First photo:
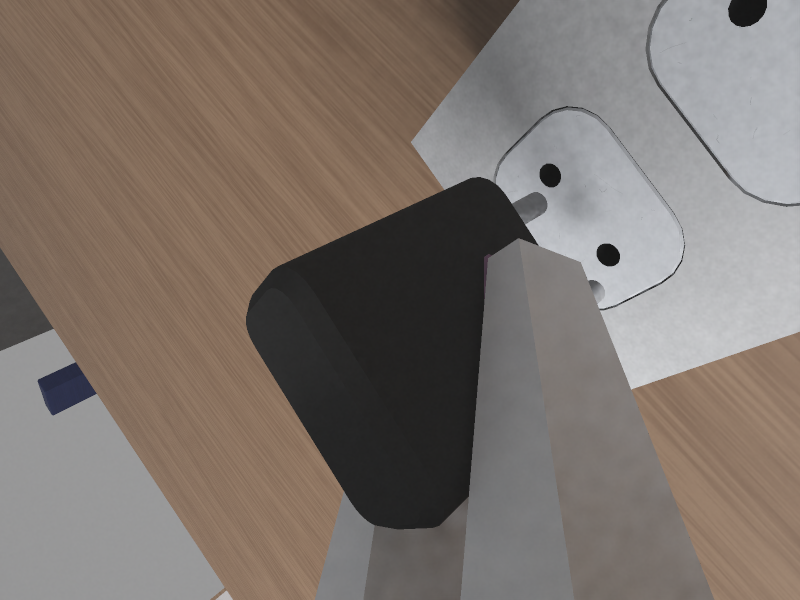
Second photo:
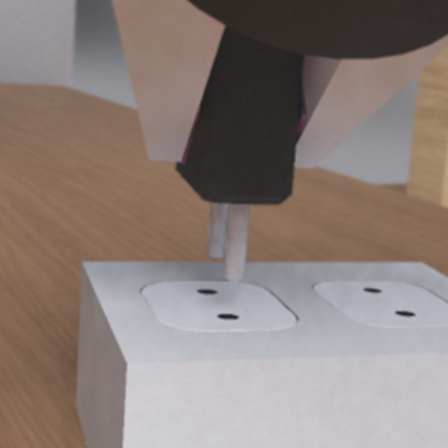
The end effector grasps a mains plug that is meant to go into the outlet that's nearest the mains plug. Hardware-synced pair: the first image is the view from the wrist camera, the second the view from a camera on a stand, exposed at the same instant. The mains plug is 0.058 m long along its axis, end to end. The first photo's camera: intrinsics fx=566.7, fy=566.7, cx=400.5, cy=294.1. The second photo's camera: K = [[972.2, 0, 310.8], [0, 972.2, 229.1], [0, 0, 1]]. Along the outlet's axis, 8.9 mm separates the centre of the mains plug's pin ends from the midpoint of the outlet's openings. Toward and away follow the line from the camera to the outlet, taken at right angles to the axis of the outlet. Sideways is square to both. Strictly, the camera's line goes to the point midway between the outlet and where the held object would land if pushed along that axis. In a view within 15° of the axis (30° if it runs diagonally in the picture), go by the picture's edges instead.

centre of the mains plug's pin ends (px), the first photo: (566, 246)
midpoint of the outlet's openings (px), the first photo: (578, 214)
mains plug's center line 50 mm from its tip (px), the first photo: (369, 382)
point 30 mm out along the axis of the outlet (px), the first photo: (486, 274)
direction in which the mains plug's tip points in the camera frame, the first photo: [0.69, -0.41, 0.60]
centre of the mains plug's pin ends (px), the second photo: (224, 268)
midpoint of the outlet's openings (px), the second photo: (217, 303)
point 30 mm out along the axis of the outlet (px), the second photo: (226, 167)
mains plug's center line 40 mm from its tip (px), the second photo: (238, 78)
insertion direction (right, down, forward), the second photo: [-0.09, 0.98, 0.20]
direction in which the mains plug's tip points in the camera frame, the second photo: [-0.09, 0.98, 0.20]
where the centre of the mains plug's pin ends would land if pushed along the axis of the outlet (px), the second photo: (221, 308)
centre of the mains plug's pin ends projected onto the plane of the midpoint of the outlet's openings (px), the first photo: (590, 229)
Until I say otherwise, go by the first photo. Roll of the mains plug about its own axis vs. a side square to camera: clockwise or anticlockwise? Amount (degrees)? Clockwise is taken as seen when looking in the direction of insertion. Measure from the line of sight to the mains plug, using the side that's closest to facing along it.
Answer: clockwise, 4 deg
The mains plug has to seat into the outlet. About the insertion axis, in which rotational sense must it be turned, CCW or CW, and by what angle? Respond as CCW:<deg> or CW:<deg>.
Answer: CCW:3
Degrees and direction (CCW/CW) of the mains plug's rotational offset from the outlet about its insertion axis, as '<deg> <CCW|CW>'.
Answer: 3 CW
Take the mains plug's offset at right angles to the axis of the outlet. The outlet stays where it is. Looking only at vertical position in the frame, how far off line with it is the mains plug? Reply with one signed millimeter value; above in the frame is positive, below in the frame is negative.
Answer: -3.6 mm
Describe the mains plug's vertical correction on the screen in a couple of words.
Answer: Move it up
